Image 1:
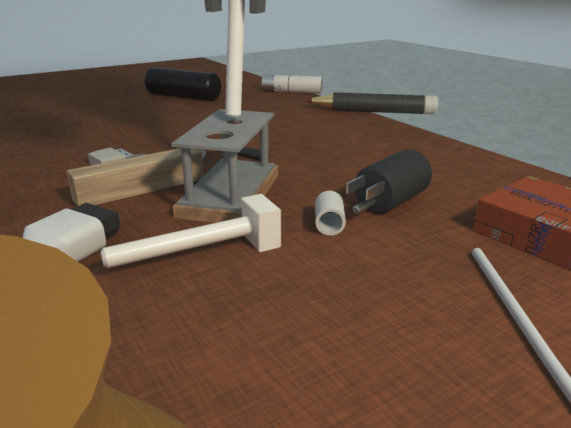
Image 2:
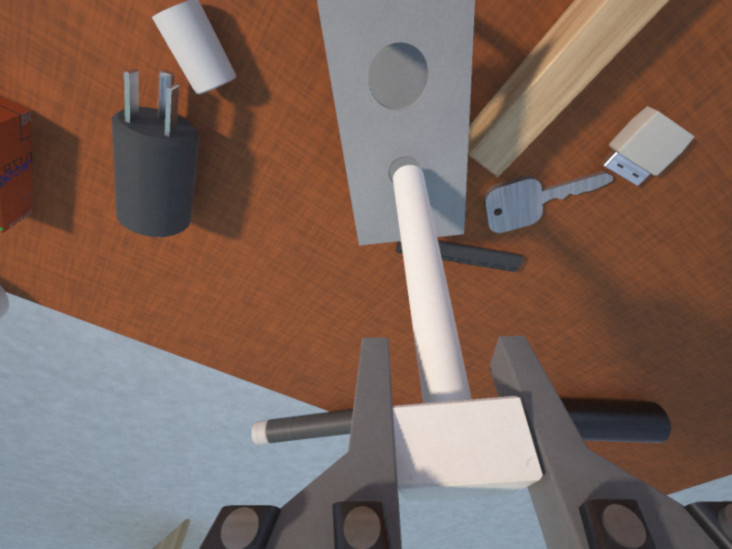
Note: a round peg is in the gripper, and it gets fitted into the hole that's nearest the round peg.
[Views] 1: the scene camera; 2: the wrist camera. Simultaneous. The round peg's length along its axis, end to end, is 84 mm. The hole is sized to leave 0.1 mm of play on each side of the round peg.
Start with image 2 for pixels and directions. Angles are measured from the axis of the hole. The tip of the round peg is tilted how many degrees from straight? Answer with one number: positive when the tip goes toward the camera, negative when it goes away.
+14.5°
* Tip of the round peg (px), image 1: (233, 116)
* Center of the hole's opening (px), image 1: (234, 121)
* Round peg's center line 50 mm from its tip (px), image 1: (235, 28)
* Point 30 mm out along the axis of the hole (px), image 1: (232, 70)
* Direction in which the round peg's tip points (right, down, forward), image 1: [-0.05, 0.98, 0.20]
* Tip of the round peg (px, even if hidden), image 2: (407, 175)
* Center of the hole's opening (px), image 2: (404, 172)
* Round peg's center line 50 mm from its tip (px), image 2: (432, 317)
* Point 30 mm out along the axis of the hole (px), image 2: (414, 222)
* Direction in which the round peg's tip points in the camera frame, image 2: [-0.04, -0.80, 0.59]
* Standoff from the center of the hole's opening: 3 mm
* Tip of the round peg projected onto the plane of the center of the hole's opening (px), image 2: (406, 171)
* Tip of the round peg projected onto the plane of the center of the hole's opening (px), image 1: (233, 121)
